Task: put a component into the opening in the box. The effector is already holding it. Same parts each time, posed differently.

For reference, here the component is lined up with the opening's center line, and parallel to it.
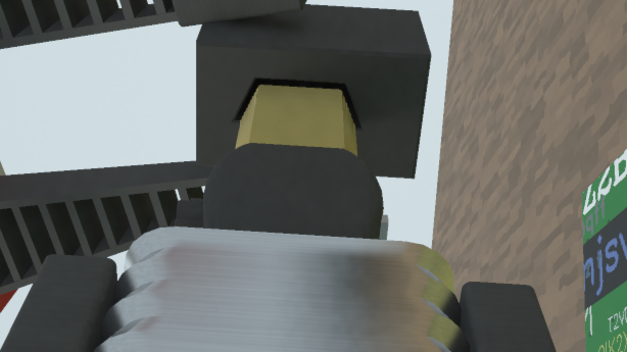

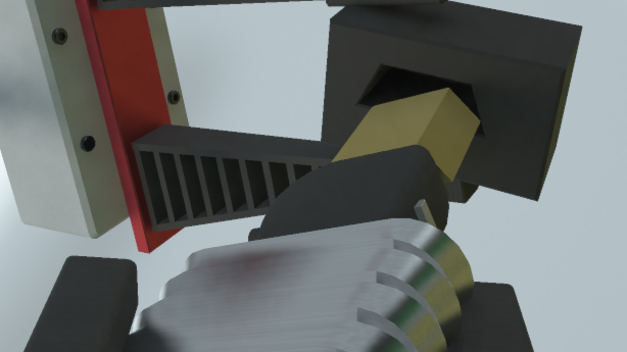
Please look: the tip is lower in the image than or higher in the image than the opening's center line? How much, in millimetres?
2.5 mm lower

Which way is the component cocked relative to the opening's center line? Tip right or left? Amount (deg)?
1° left

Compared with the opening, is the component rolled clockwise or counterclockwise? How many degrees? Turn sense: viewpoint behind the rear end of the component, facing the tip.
28° counterclockwise

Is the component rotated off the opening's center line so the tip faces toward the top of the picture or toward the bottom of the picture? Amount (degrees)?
2° up
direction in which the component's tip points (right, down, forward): [0.40, -0.39, 0.83]
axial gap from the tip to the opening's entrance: 3.2 mm

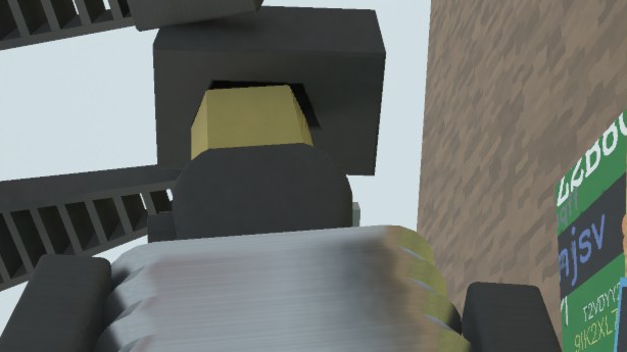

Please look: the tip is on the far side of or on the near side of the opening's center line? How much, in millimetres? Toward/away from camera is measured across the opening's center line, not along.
0.7 mm to the near side

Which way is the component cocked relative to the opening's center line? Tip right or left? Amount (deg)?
7° left

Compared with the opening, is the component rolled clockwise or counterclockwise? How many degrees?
3° counterclockwise

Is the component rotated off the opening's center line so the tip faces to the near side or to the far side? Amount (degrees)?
1° to the far side
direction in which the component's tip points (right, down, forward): [-0.11, -0.42, 0.90]
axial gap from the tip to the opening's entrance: 1.6 mm

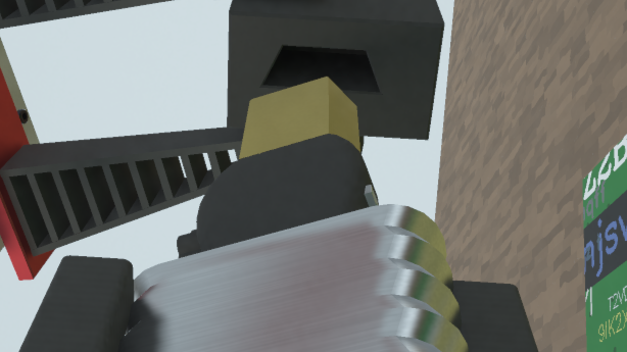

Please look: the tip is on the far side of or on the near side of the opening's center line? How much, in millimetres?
0.5 mm to the far side

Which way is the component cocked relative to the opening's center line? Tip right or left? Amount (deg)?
0°

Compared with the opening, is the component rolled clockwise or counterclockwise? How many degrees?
22° counterclockwise

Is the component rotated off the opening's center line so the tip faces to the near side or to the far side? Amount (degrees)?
0°
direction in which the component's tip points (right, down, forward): [0.04, -0.42, 0.91]
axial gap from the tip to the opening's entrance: 18.4 mm

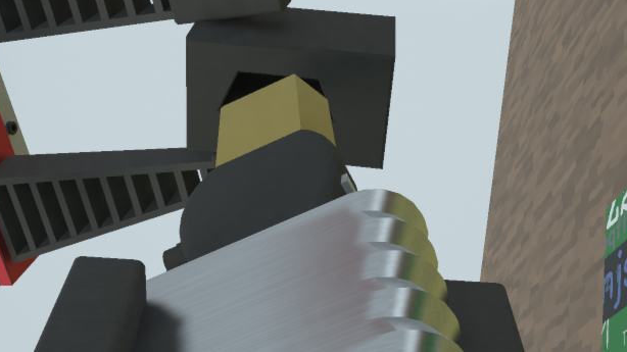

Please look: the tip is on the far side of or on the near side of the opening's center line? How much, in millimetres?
6.9 mm to the near side

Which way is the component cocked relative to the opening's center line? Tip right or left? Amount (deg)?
9° left

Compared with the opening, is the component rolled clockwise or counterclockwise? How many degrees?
29° counterclockwise
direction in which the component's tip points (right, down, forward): [-0.04, -0.42, 0.91]
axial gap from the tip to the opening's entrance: 19.4 mm

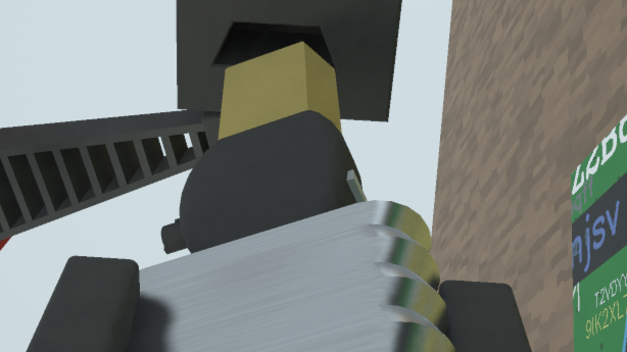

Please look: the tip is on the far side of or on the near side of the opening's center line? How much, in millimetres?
0.4 mm to the far side

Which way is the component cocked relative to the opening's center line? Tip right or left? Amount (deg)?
4° left

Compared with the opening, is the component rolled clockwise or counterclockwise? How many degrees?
25° counterclockwise

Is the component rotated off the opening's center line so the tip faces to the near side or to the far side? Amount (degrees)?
7° to the near side
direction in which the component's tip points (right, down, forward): [-0.01, -0.54, 0.84]
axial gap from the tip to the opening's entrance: 12.0 mm

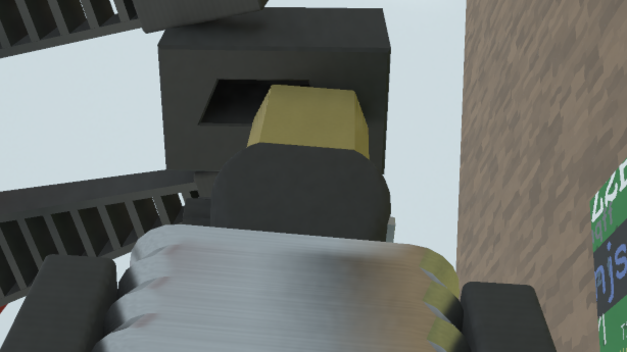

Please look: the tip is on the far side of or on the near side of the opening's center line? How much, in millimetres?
1.3 mm to the near side

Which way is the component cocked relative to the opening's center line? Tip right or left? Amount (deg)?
2° right

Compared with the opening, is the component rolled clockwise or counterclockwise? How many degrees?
3° clockwise

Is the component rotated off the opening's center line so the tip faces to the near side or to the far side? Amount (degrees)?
2° to the near side
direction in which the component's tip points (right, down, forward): [0.08, -0.42, 0.90]
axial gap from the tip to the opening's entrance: 0.8 mm

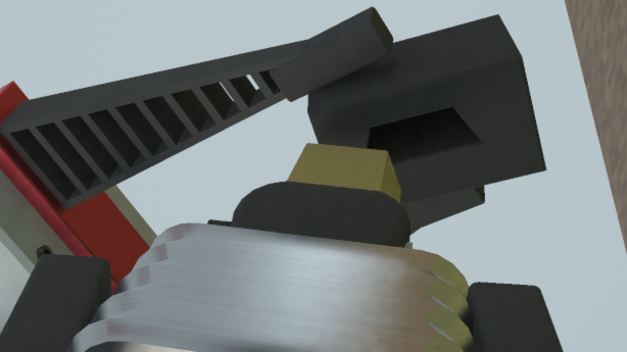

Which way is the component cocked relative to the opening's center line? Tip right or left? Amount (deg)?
6° right

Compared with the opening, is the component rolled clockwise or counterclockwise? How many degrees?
19° clockwise

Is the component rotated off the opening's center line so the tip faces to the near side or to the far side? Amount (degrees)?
14° to the far side
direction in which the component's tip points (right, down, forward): [0.18, -0.21, 0.96]
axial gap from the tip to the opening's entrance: 12.0 mm
